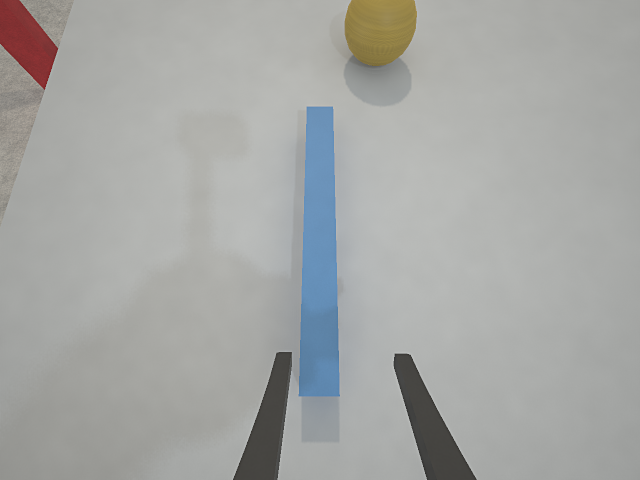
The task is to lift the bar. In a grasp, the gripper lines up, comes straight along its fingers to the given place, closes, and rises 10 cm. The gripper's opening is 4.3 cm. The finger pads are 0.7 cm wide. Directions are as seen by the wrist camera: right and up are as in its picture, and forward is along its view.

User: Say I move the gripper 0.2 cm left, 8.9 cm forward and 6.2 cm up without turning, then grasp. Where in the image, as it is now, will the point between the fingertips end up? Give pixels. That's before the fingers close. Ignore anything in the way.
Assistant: (330, 222)

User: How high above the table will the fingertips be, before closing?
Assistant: 0.9 cm

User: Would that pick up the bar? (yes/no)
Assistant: yes
